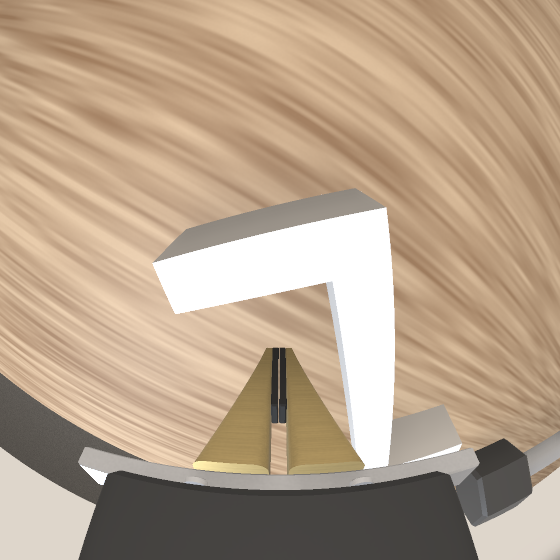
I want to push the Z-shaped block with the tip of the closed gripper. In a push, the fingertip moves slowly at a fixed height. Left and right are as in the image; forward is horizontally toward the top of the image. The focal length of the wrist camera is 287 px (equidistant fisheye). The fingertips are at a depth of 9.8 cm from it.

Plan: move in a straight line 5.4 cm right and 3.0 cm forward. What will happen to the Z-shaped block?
It slides, and turns clockwise by about 30° (seen from above).

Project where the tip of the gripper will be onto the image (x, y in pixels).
[440, 280]

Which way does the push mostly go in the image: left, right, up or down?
right

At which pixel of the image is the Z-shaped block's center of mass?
[364, 382]
